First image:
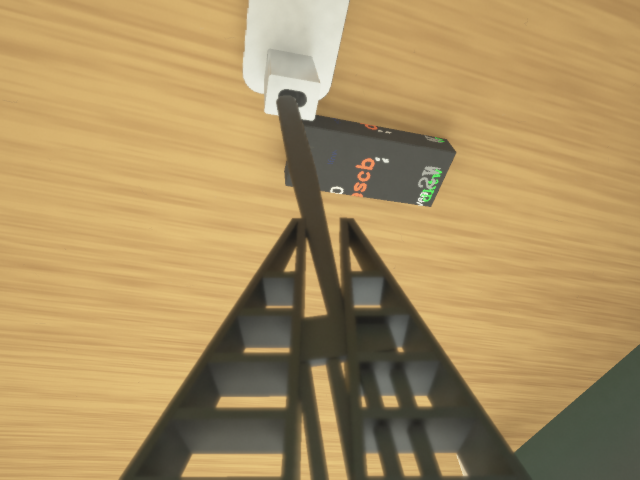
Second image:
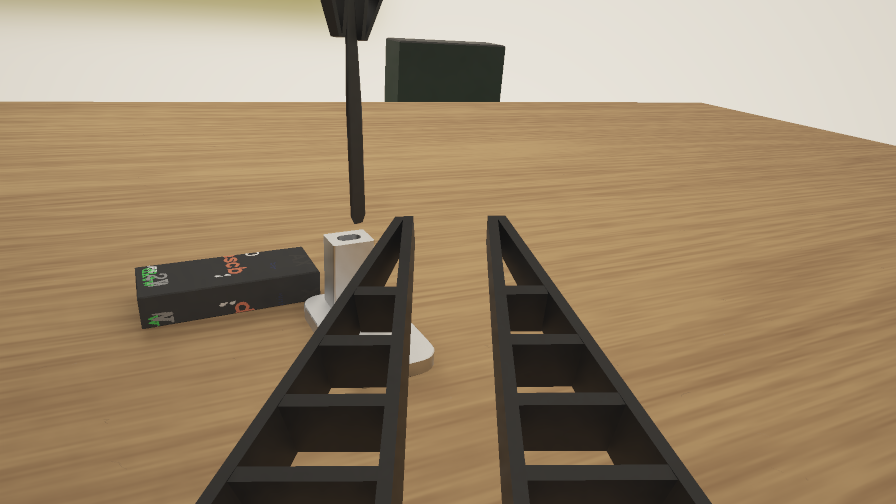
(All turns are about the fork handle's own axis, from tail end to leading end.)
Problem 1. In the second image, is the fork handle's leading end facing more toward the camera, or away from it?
away
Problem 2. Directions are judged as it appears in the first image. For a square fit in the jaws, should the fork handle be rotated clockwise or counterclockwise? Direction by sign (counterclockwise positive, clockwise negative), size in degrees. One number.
-0.2
